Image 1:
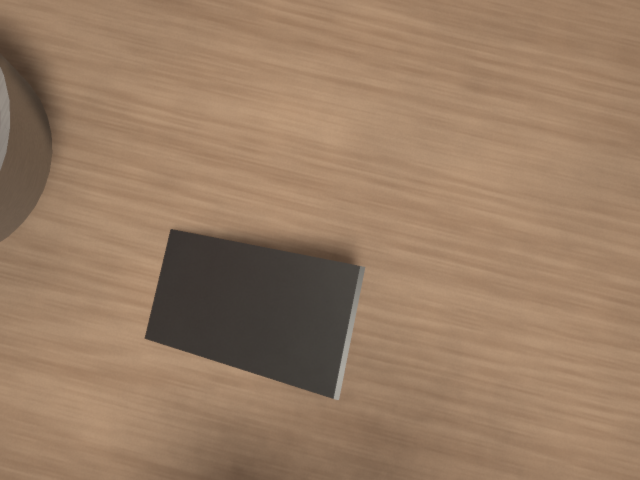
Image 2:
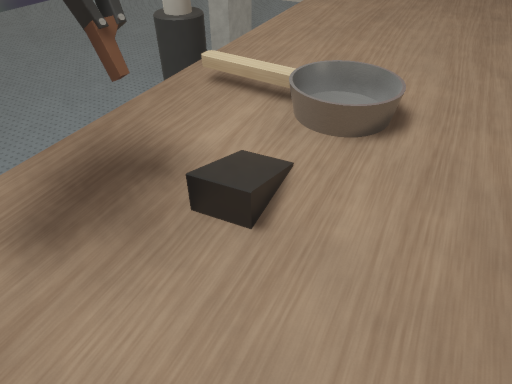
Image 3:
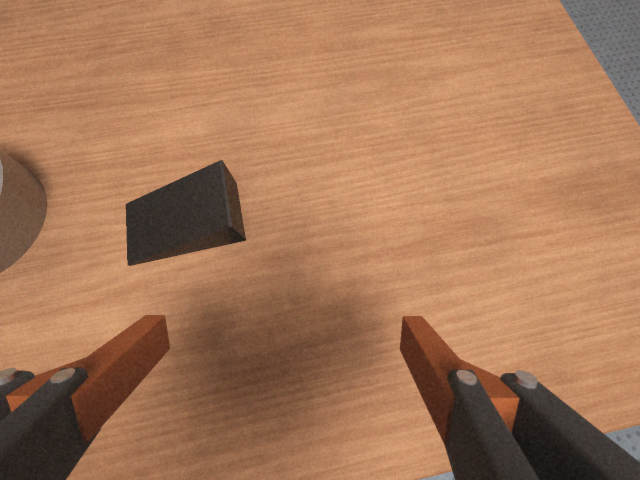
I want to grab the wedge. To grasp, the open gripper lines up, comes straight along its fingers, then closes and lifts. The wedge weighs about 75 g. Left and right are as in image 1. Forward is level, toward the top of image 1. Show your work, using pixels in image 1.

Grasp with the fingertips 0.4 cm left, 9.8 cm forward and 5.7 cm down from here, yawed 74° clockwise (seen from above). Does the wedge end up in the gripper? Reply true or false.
Open fingertips: (344, 453) and (379, 219)
Their height above the table: 3.0 cm
Way in: clear.
The fingers overlap it by 0.8 cm from their tips.
Width at the pads: 5.0 cm
Once gripped, the pads press on it head-on.
Weight: about 75 g
Center of mass: (276, 310)
The pads can hold that.
Answer: true
